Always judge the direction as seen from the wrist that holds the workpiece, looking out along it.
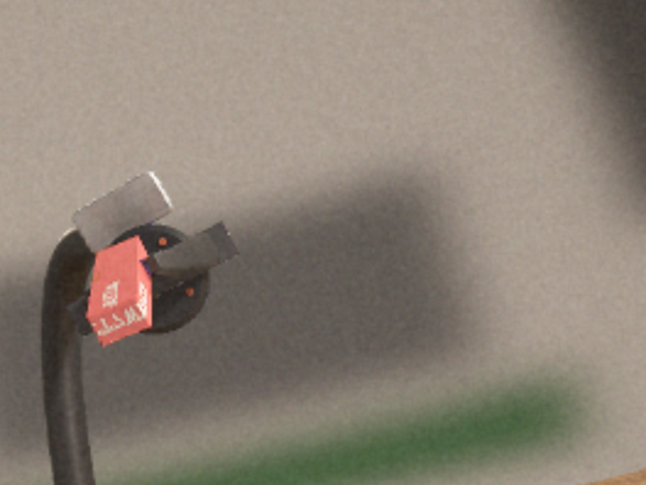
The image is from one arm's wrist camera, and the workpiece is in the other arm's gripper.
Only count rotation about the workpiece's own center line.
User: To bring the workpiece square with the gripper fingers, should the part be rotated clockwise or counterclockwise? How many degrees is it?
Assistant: Clockwise, 5°
